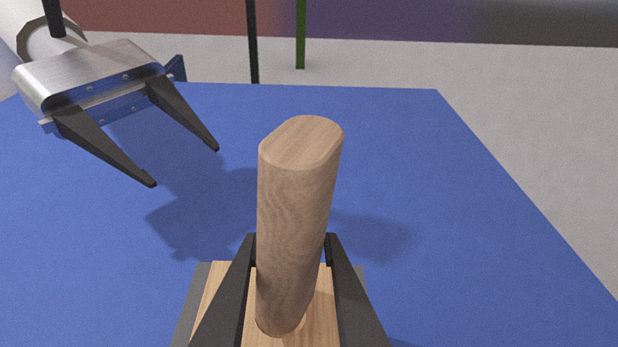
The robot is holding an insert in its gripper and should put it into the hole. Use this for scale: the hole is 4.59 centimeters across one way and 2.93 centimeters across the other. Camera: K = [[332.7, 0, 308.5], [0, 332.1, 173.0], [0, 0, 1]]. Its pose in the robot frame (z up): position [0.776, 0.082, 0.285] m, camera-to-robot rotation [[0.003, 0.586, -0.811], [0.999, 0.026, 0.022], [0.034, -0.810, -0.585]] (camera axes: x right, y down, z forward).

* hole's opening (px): (281, 300)
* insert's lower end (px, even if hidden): (286, 301)
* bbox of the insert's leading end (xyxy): [257, 273, 311, 333]
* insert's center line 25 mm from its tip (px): (289, 272)
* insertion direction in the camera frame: [-0.03, 0.81, 0.59]
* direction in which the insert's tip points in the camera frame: [-0.10, 0.81, 0.58]
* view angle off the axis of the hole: 33°
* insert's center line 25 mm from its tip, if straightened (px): (285, 272)
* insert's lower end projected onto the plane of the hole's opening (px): (286, 312)
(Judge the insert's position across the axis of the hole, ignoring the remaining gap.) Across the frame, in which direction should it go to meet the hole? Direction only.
left
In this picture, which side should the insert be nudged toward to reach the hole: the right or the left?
It should be nudged toward the left.
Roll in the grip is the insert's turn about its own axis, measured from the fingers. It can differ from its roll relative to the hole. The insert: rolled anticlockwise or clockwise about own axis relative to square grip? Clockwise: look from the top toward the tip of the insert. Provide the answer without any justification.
clockwise
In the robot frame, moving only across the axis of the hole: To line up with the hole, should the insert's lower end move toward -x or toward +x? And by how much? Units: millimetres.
-x, 7.8 mm
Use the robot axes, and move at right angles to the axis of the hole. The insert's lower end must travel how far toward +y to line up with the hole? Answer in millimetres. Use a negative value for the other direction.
-2.9
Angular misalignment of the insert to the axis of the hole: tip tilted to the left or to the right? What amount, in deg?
left, 4°
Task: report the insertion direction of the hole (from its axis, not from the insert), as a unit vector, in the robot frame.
[0.00, 0.00, -1.00]
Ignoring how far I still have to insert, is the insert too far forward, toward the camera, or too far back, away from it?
It's too far forward.
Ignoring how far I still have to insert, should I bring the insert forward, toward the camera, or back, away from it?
I should bring it back.
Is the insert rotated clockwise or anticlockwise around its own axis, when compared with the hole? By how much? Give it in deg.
clockwise, 24°
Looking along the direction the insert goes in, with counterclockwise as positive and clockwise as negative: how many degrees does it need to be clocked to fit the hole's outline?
24°
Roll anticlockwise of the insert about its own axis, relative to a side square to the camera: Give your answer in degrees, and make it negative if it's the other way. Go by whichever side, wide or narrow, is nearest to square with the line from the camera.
-21
